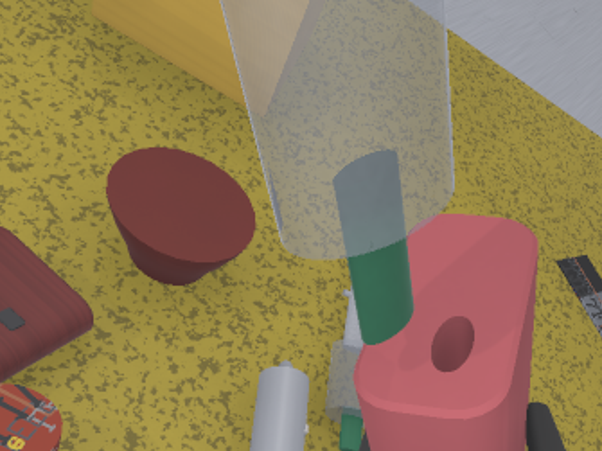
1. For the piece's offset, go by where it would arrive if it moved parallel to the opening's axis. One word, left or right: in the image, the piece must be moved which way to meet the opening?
right

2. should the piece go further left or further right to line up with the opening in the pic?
further right

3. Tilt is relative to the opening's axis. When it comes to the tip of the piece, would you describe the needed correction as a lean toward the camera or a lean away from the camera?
Away

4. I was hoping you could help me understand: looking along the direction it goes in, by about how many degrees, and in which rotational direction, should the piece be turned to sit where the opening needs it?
20° counterclockwise

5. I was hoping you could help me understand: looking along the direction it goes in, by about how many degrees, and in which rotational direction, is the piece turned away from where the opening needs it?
20° clockwise

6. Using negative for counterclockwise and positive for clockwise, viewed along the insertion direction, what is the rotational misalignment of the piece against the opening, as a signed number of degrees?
+20°

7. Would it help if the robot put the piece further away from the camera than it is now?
Yes

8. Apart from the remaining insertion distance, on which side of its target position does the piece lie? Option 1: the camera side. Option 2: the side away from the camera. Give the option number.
1

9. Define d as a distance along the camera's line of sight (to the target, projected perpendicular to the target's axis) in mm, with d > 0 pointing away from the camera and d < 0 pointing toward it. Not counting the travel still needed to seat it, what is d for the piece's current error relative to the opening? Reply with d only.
-2
